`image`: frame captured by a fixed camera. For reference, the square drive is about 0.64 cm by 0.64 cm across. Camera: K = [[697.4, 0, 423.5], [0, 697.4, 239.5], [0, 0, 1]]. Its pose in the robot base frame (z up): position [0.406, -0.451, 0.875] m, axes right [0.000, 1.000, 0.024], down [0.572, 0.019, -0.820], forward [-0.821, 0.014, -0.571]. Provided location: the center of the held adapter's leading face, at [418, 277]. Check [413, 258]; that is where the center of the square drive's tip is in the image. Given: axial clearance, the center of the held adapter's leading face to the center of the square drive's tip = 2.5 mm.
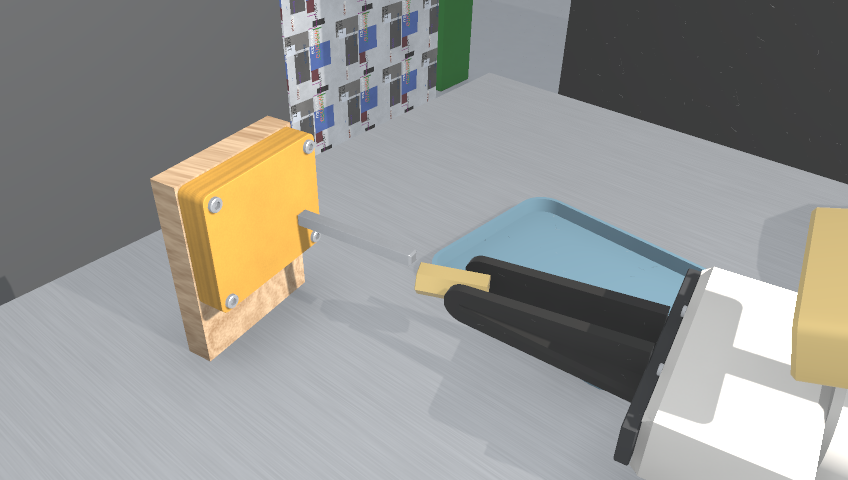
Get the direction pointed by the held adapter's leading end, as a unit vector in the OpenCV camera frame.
[-0.97, -0.18, 0.17]
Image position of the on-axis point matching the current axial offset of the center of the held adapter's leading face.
[418, 260]
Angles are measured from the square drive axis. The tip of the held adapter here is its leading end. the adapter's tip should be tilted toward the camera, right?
no
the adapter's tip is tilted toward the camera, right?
yes
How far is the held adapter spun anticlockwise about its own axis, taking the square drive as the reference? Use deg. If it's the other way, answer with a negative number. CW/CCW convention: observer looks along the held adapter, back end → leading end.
8
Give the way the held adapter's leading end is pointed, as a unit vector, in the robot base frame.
[-0.24, -0.97, 0.02]
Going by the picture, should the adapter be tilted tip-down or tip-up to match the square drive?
tip-up
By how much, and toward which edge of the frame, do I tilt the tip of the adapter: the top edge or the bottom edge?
10° toward the top edge
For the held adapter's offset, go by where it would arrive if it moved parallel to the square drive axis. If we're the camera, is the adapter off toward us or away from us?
away from us
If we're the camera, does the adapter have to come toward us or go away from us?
toward us
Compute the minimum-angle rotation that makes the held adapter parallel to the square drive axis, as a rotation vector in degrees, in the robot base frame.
[1, -1, -16]
